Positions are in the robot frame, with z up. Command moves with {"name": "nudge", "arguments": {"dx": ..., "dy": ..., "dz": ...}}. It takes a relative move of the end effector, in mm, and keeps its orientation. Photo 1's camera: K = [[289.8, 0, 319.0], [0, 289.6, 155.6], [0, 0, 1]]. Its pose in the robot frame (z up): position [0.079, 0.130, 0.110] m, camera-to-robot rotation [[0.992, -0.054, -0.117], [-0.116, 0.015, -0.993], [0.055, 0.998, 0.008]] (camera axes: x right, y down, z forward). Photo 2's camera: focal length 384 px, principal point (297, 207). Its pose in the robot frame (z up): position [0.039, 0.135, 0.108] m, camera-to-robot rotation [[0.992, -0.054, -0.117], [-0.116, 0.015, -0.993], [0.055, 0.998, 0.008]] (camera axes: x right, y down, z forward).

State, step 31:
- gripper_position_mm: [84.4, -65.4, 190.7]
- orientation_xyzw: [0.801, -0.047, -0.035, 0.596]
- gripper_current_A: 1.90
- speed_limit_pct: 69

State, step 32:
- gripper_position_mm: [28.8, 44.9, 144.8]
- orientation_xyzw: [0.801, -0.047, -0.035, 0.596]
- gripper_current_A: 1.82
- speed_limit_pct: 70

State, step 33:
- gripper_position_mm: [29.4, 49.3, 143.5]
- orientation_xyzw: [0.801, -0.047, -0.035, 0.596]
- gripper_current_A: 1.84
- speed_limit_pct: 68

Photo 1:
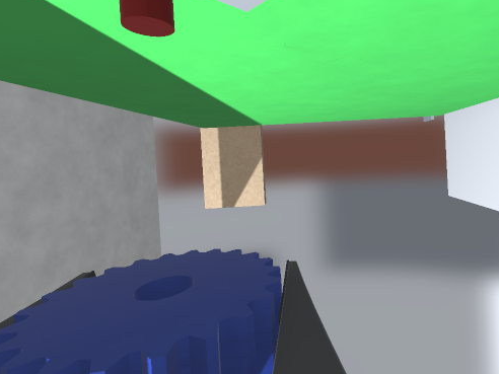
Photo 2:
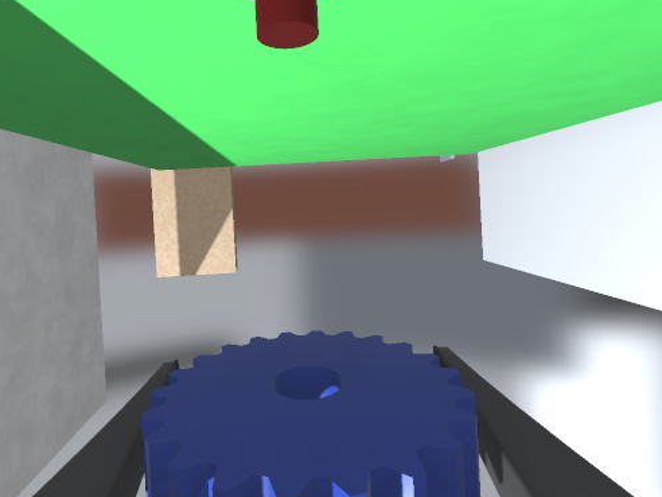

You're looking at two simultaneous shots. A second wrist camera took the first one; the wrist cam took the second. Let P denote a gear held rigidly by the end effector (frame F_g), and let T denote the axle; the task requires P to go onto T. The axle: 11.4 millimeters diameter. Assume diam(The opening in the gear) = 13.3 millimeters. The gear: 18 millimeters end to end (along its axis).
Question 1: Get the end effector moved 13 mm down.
{"name": "nudge", "arguments": {"dx": 0.0, "dy": 0.0, "dz": -13.0}}
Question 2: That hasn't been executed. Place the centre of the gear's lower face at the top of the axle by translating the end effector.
{"name": "nudge", "arguments": {"dx": -0.1, "dy": 0.0, "dz": -63.9}}
